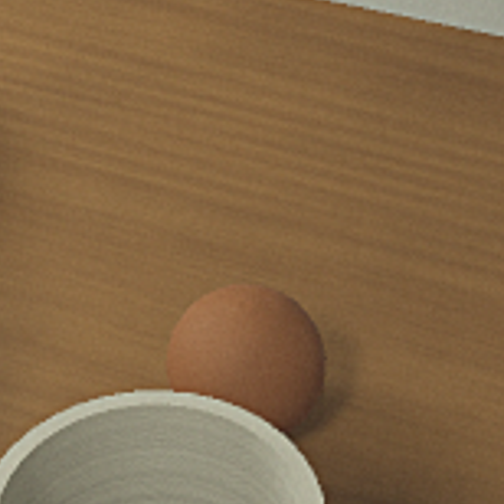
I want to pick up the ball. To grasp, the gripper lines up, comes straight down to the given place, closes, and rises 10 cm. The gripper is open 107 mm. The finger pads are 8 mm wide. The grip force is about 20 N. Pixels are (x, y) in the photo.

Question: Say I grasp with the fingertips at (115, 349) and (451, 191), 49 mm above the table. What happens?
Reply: The fingers miss it, and close on air.
